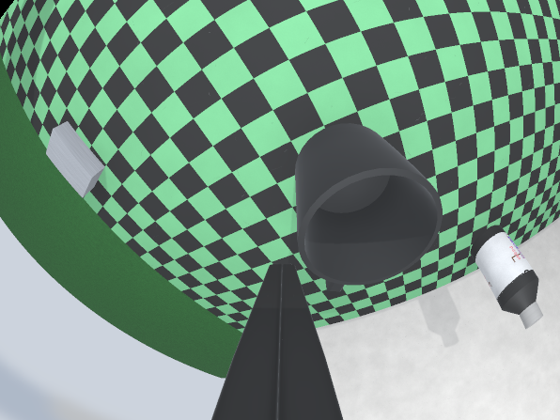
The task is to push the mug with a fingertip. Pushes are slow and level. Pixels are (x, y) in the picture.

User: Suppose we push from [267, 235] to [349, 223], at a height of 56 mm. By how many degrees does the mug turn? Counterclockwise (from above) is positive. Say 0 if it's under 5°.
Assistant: 0
